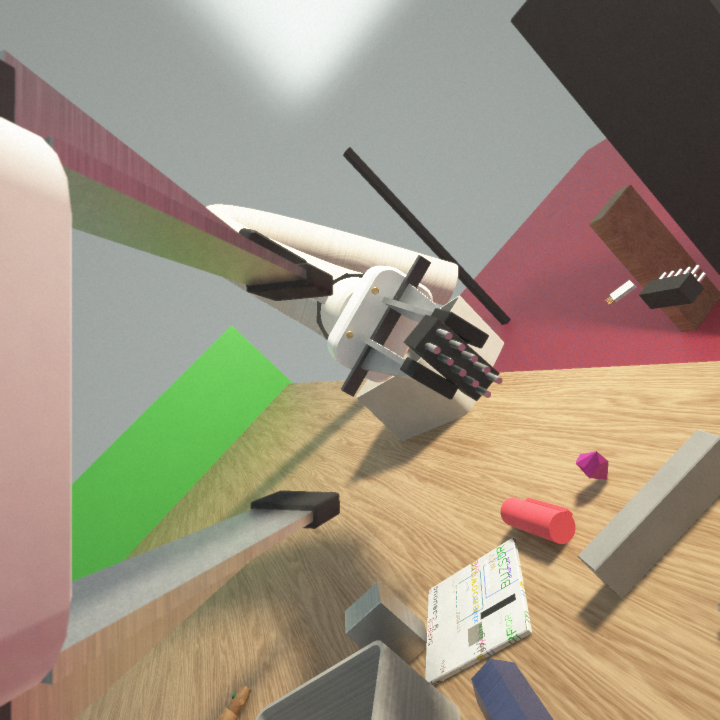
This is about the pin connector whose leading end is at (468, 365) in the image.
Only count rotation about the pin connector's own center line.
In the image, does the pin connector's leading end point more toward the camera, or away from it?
Toward

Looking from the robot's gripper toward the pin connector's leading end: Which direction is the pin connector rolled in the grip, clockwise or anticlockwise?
Anticlockwise
